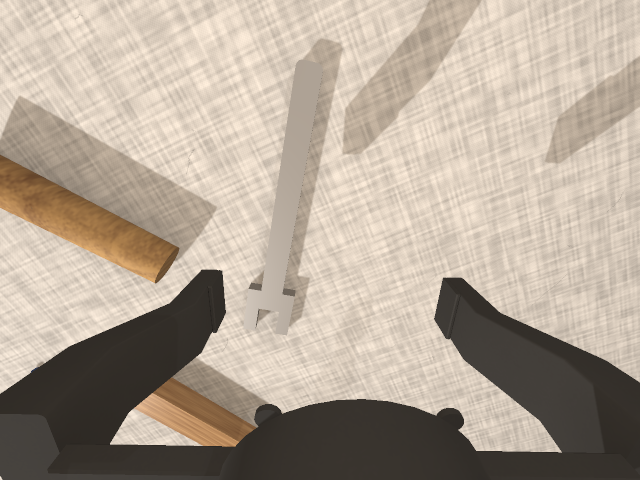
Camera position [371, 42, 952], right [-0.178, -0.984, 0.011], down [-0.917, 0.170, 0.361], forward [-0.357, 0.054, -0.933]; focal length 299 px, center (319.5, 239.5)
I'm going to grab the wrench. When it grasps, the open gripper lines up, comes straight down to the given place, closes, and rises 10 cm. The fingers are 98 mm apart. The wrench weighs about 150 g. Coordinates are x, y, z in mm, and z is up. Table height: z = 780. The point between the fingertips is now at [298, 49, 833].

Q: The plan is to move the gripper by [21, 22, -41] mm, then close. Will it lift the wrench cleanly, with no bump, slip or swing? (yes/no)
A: no
